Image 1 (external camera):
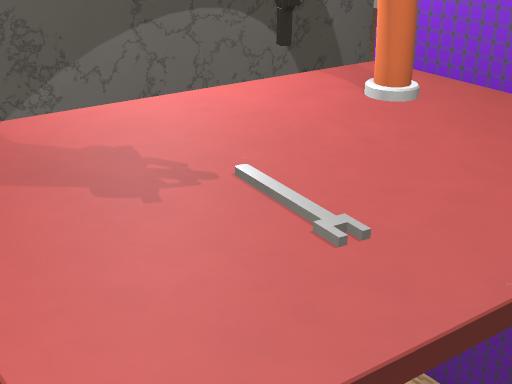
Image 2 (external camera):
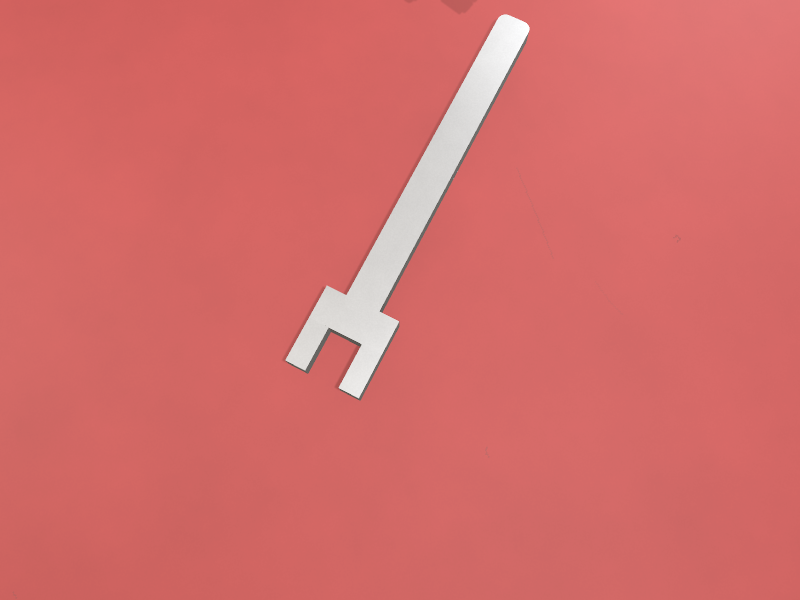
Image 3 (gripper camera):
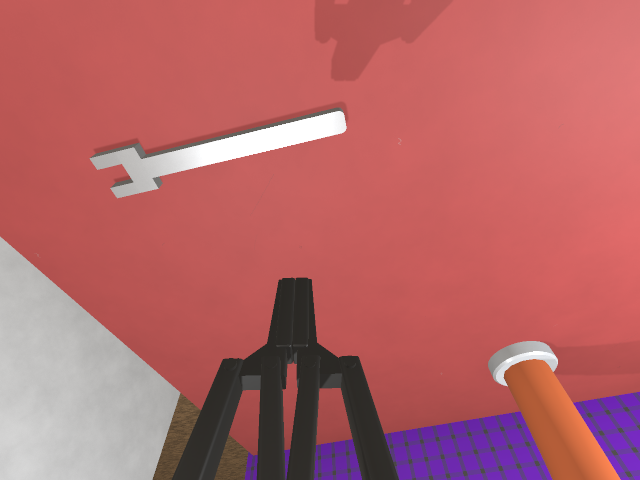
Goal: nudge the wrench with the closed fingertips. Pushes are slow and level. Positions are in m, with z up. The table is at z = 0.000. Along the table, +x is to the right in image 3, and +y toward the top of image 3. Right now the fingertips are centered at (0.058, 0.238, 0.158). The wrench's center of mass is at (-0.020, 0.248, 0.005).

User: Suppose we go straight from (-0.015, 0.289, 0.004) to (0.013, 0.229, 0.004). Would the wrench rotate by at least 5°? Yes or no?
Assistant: Yes
